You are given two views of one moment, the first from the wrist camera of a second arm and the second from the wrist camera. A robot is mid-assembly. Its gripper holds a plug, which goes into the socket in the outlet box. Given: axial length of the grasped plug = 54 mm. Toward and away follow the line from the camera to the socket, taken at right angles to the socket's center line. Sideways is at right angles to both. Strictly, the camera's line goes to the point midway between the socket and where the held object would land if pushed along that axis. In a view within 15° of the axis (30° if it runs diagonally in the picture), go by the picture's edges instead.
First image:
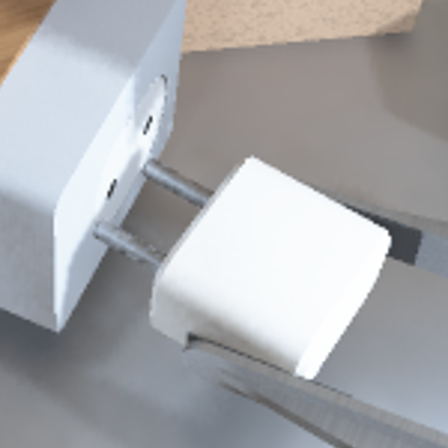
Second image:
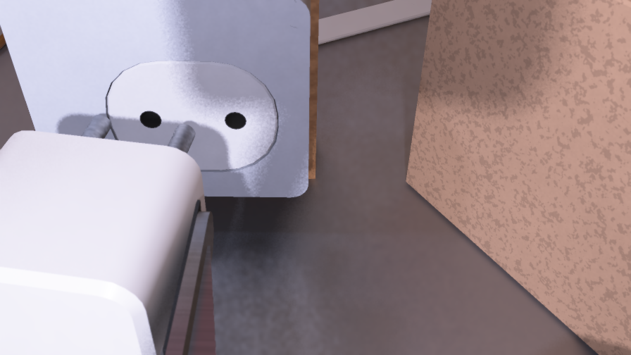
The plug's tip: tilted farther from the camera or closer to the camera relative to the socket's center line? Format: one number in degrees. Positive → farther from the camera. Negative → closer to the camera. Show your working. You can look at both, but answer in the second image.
If it were straight, the plug would be seen about 40° from end-on
It's seen about 43° from end-on
Its tail end leans 43 - 40 = 3° farther from the camera, so its tip points closer to the camera
Answer: -3
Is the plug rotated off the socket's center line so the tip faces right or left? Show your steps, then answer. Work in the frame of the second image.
Tip at (144, 125)
50 mm back along its center line: (43, 309)
If it were straight, that would be at (84, 311)
The difference has a component of 41.9 px left
At about 6.37 px/mm, that's 41.9 / 6.37 = 6.6 mm
Its tail end leans asin(6.6 / 50) = 8° that way, so its tip points right
Answer: Right
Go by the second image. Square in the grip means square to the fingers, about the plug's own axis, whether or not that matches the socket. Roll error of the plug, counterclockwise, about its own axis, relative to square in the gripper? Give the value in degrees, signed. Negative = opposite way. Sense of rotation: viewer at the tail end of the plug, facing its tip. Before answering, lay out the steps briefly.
Across its tip, its midline runs from (93, 120) to (195, 131)
Square in the fingers, that would run from (93, 119) to (195, 132)
So it's rolled about 1° counterclockwise
Answer: +1
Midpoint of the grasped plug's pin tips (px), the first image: (122, 196)
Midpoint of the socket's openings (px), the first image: (129, 156)
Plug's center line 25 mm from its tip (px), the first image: (222, 253)
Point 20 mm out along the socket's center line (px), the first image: (214, 191)
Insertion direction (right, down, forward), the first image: [-0.90, -0.39, 0.18]
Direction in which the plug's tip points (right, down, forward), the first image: [-0.84, -0.50, 0.24]
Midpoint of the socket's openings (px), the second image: (193, 120)
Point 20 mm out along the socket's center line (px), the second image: (179, 179)
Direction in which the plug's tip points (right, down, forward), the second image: [0.14, -0.66, 0.74]
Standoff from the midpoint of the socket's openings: 3.0 mm
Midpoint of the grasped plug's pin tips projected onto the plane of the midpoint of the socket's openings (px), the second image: (147, 117)
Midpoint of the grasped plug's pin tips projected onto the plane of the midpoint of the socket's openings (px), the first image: (109, 191)
